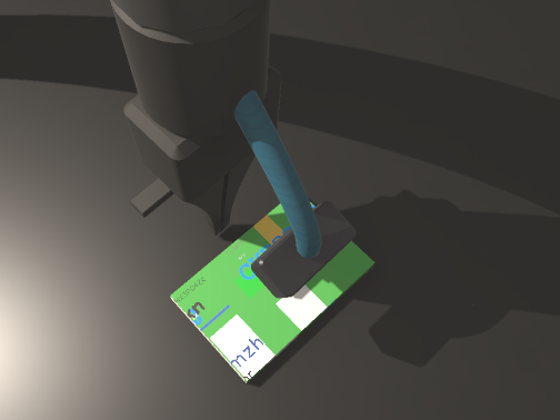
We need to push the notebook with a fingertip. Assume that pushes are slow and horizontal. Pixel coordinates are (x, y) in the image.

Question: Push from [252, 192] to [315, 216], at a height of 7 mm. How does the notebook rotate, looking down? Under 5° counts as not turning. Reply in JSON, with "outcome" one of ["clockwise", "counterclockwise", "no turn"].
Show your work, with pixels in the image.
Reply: In the image, it goes mostly right.
The center of mass is at [273, 281].
The push's line passes above the center of mass.
Pushing right, above the center of mass, turns it clockwise.
Answer: {"outcome": "clockwise"}
